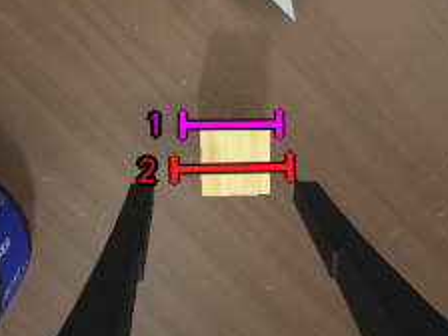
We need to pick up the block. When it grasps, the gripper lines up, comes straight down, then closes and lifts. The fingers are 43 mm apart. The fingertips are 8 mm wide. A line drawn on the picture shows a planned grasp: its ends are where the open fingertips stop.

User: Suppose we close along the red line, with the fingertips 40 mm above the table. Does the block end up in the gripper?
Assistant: No.
